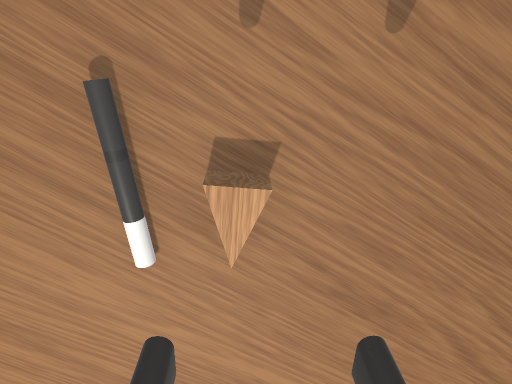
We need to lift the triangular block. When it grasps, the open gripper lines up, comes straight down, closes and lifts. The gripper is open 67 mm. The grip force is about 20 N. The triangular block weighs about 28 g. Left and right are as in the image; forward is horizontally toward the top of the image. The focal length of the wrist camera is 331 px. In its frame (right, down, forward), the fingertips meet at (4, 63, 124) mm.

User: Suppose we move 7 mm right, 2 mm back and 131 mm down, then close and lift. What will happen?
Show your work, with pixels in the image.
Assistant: Open fingertips: (219, 210) and (309, 211)
Their height above the table: 14 mm
Way in: a finger hits the triangular block at (212, 205).
Answer: A finger hits the triangular block on the way in.
